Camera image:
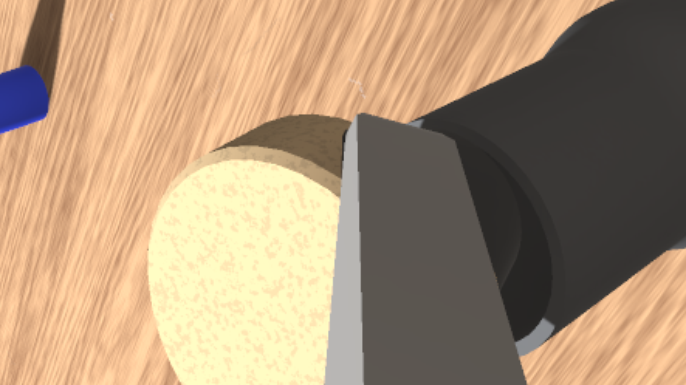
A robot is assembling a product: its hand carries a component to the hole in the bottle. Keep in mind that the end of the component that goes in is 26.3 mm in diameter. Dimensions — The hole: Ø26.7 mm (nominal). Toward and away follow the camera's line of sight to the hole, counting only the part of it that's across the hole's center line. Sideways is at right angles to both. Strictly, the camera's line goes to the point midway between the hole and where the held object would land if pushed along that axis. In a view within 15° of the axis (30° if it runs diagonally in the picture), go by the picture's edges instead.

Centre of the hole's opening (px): (458, 239)
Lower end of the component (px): (442, 210)
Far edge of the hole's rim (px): (396, 275)
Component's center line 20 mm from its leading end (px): (344, 285)
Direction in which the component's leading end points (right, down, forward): [0.58, -0.22, 0.78]
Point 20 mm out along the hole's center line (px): (342, 309)
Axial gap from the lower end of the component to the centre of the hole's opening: 4.2 mm
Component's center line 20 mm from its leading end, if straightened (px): (320, 279)
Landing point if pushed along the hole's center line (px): (465, 197)
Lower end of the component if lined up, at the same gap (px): (435, 253)

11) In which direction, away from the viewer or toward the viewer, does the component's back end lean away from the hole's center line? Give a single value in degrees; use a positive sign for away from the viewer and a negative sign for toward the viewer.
-8

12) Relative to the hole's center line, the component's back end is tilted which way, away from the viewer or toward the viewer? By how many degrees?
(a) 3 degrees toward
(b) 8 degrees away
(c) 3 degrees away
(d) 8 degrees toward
d

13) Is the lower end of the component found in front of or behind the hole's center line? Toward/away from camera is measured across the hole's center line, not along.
In front

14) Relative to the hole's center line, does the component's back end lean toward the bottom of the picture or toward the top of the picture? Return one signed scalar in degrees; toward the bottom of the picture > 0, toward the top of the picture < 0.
5

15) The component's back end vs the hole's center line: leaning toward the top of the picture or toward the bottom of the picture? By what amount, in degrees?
5 degrees down
